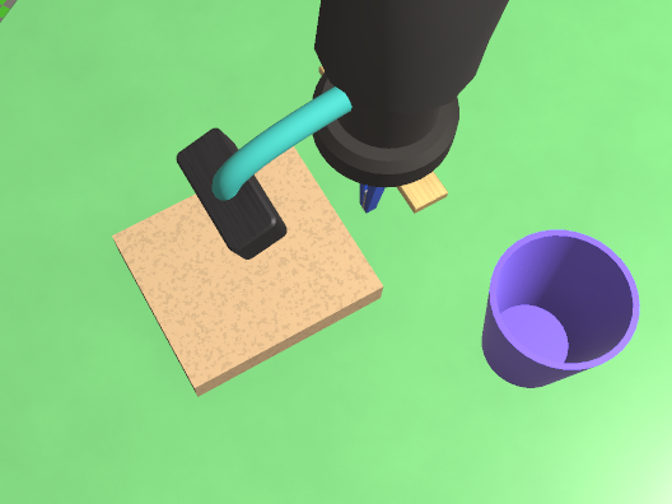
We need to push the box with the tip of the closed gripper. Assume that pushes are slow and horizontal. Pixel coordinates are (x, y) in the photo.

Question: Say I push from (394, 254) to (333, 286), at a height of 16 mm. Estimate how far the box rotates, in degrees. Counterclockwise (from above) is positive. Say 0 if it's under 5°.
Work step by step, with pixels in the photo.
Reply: In the photo, it goes mostly left.
The center of mass is at (247, 267). Projected to the push's height, it's at (246, 263).
The push's line passes below the center of mass.
Pushing left, below the center of mass, turns it clockwise.
Answer: -10
